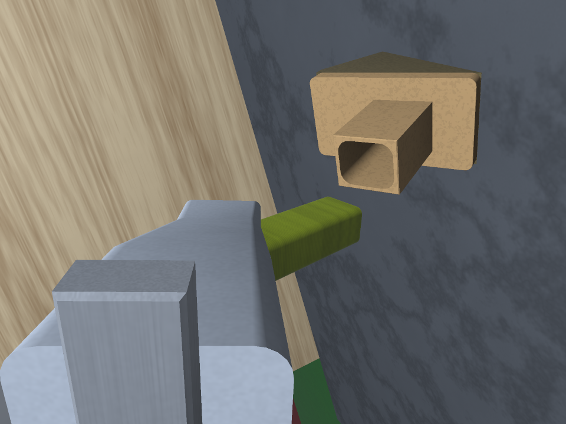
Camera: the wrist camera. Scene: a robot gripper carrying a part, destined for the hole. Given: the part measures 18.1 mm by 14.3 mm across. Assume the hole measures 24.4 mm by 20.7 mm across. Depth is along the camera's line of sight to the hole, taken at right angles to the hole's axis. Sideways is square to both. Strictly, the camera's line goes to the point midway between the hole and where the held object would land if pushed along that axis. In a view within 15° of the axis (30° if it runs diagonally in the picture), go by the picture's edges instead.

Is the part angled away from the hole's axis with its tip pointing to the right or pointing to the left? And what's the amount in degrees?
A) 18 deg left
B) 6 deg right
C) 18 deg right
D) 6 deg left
C
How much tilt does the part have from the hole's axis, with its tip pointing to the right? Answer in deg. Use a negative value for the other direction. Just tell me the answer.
18
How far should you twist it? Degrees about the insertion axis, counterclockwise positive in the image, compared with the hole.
+4
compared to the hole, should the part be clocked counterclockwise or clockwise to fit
counterclockwise
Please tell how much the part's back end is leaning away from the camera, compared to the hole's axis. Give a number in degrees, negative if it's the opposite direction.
-4
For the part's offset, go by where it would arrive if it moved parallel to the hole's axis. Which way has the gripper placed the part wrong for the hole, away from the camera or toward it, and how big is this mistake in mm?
Away from the camera, 3.5 mm.
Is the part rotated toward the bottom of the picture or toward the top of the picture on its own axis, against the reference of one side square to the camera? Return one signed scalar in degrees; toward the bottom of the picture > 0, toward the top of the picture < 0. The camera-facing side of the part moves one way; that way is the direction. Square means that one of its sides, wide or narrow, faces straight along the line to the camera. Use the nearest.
35
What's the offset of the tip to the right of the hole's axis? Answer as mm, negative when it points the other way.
7.3
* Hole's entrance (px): [365, 165]
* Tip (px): [341, 219]
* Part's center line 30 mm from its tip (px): [285, 242]
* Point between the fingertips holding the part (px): [223, 255]
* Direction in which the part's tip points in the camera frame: [0.71, -0.25, 0.65]
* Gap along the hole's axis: 30.2 mm
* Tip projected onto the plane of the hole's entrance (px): [374, 181]
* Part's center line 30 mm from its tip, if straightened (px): [301, 266]
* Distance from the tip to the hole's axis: 8.1 mm
